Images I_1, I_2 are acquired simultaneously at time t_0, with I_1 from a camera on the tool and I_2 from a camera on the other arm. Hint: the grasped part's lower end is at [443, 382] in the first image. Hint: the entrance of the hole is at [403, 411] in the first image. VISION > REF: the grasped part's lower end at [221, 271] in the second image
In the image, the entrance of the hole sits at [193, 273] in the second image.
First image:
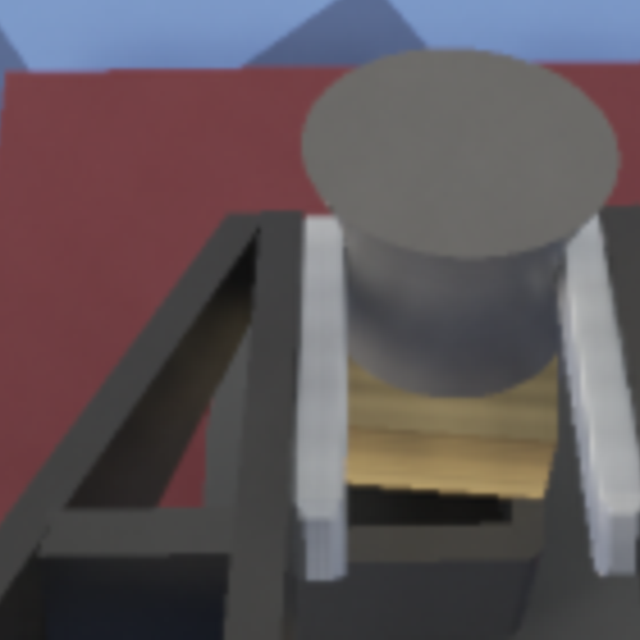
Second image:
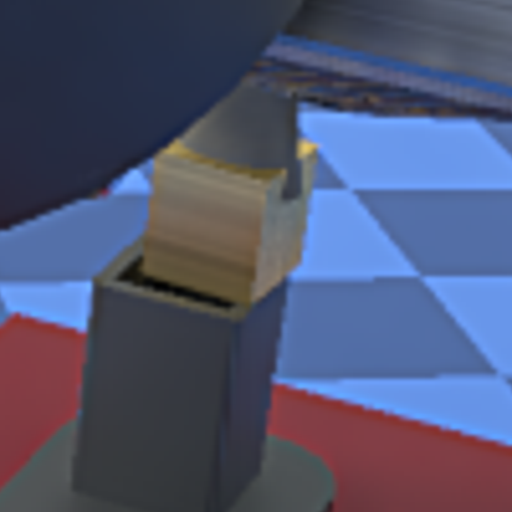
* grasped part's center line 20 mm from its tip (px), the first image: [451, 262]
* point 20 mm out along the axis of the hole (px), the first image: [404, 290]
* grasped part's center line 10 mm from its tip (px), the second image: [234, 170]
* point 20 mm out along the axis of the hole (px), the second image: [219, 66]
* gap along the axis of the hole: 0.2 mm
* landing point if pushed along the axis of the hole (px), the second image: [221, 273]
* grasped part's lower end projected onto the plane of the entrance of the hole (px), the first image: [442, 383]

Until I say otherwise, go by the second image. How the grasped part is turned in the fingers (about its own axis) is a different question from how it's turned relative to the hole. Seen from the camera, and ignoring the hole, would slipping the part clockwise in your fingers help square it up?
No

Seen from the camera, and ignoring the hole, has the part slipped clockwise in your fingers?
Yes

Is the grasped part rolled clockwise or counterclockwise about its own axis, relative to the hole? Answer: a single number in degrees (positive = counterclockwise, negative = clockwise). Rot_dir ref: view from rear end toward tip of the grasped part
-5

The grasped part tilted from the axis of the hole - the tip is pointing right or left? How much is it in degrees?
0°

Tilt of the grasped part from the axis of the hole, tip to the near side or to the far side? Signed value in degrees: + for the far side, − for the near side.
1

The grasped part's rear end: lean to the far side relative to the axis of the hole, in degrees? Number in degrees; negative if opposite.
-1

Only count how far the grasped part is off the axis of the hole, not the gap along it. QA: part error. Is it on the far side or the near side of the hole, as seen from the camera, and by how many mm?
Far side, 0.7 mm
